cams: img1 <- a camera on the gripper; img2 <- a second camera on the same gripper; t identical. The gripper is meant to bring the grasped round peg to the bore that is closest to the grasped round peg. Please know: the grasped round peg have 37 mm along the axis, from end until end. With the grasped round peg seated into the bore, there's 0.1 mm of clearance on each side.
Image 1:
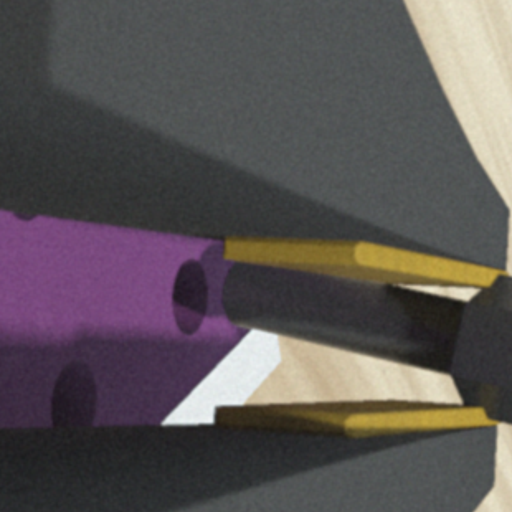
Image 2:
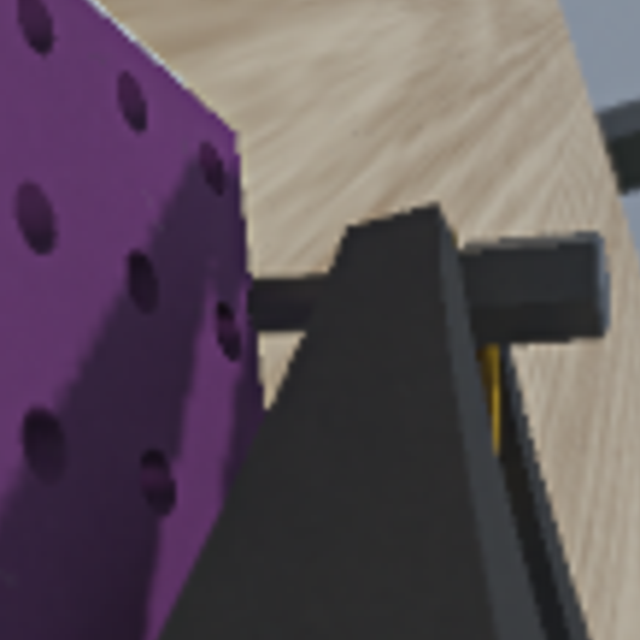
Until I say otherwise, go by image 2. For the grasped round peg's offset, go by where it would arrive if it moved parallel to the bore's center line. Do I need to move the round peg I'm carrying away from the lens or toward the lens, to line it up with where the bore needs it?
I need to move it toward the lens.
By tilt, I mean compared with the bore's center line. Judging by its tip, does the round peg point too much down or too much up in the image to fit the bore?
up
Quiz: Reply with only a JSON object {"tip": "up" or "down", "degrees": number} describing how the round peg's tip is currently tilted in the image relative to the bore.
{"tip": "up", "degrees": 11}
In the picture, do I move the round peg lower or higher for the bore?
Move it lower in the picture.
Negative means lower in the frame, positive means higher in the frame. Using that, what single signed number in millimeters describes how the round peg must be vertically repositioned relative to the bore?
-1.9 mm
